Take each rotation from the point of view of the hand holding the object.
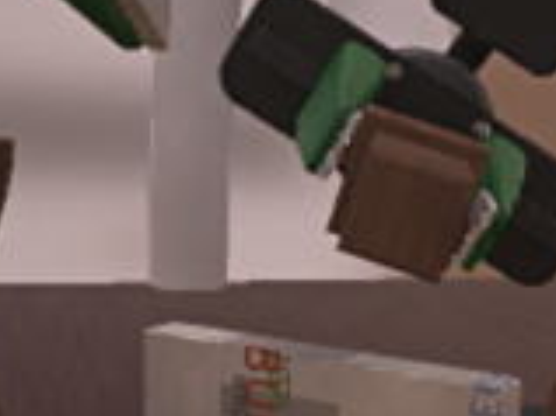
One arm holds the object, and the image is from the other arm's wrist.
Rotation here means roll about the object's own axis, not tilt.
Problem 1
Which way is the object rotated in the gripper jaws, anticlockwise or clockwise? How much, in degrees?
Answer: 14 degrees clockwise
